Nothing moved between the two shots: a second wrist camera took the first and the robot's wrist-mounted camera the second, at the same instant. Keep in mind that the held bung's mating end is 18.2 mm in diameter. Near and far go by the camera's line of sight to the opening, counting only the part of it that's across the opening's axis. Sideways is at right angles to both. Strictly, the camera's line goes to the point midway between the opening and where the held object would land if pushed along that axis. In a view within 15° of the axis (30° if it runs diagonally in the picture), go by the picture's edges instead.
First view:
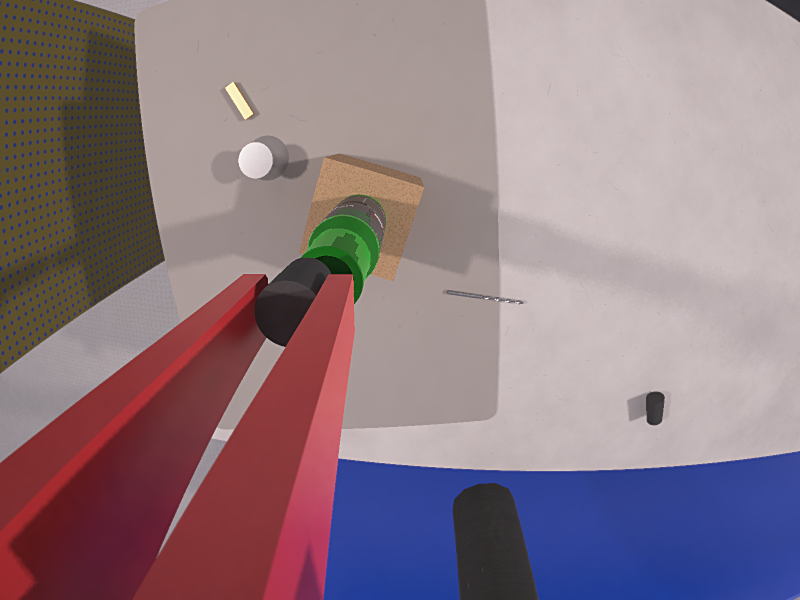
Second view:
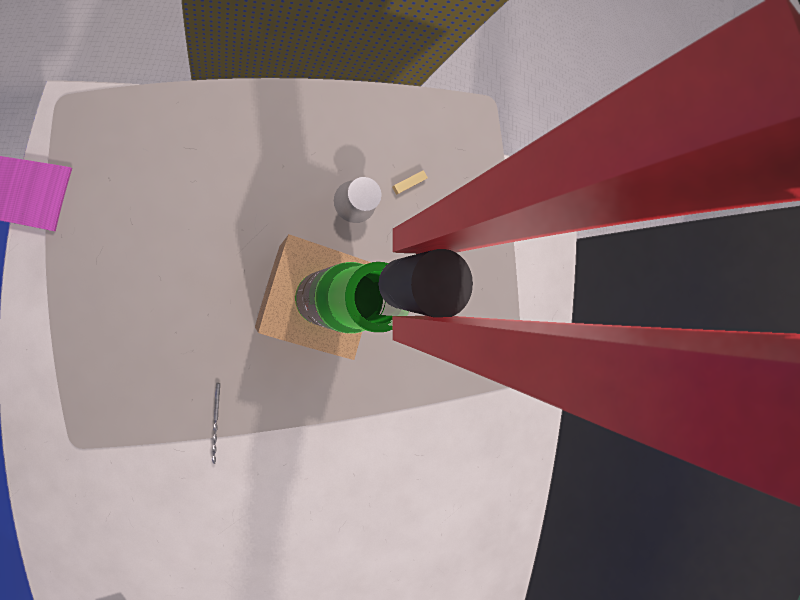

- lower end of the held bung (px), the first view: (307, 282)
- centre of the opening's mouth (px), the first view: (327, 281)
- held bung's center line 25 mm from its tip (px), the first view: (291, 309)
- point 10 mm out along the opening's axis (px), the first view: (322, 291)
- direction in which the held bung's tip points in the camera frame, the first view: [-0.02, -0.34, 0.94]
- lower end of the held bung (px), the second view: (402, 283)
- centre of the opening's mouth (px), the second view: (379, 297)
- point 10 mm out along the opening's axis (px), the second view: (389, 296)
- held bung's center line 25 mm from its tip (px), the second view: (436, 283)
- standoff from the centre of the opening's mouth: 12 mm
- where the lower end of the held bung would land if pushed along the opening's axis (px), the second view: (390, 284)
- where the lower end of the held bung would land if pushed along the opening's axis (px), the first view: (314, 270)

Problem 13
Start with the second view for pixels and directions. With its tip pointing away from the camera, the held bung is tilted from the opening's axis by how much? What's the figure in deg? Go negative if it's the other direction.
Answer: -1

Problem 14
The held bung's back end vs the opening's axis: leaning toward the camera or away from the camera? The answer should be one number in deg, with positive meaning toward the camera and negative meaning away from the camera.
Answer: -1

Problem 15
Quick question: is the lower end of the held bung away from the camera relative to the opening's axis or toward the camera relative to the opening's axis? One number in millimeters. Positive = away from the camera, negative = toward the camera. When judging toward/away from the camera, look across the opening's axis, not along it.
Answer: 4

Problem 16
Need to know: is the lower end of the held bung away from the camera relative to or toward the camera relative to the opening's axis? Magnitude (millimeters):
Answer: away, 4 mm

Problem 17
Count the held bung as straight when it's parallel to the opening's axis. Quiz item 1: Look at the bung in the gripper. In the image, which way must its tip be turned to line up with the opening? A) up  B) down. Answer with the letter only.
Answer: B

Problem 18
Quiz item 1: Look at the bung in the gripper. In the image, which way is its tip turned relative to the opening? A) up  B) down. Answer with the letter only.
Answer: A
